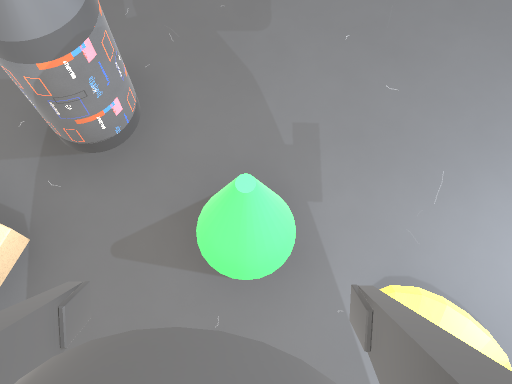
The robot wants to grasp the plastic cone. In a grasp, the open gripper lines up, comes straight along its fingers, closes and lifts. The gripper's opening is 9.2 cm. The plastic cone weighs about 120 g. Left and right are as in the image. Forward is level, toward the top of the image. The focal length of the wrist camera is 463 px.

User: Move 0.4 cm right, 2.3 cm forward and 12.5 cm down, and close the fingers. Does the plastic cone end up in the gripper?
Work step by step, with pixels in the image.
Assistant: Open fingertips: (166, 289) and (312, 291)
Their height above the table: 1.8 cm
Way in: clear.
Between the pads: nothing. They close 1.4 cm short of it.
Answer: No.

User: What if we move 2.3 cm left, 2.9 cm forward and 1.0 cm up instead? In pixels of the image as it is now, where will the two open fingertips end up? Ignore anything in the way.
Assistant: (29, 212) and (287, 216)

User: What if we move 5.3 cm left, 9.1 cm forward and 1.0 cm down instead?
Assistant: (3, 93) and (211, 96)

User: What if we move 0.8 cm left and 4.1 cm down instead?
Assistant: (102, 312) and (313, 315)

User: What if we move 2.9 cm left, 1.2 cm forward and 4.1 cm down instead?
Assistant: (59, 285) and (265, 288)
